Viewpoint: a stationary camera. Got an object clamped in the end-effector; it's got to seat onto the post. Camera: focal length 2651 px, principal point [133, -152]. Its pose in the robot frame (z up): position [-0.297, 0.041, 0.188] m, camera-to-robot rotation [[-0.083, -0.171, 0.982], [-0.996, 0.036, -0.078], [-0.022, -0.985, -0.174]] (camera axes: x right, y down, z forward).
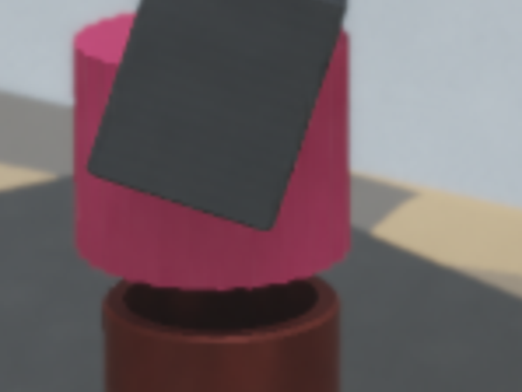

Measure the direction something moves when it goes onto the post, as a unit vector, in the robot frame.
[0.00, 0.00, -1.00]

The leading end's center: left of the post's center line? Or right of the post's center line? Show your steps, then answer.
Leading end at [213, 242], post at [220, 296]
Gap along the axis ≈ 4.4 mm
Pushed straight on, it lands at [213, 280]
Its miss has a component of 6.8 px left
Scale that way ≈ 8.92 px/mm
Offset = 6.8 / 8.92 = 0.8 mm
Answer: Left

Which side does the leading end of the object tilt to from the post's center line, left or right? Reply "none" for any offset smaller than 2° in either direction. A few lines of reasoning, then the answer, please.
Leading end at [213, 242]
10 mm back along its center line: [212, 157]
If it were straight, that would be at [211, 157]
The difference has a component of 0.6 px right
At about 8.92 px/mm, that's 0.6 / 8.92 = 0.1 mm
Its back end leans asin(0.1 / 10) = 1° that way, so its leading end points left
Answer: none

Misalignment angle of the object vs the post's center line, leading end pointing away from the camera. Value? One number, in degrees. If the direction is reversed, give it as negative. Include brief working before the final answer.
If it were straight, the object would be seen about 71° from end-on
It's seen about 71° from end-on
Its back end leans 71 - 71 = 0°
Answer: 0

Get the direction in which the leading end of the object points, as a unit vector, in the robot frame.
[0.01, 0.01, -1.00]

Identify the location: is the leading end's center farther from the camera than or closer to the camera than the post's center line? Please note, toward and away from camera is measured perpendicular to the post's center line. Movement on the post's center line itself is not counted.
Farther

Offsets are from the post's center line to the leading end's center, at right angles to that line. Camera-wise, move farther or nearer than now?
Nearer
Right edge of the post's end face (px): [335, 294]
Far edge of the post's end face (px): [220, 258]
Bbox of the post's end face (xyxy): [106, 258, 335, 336]
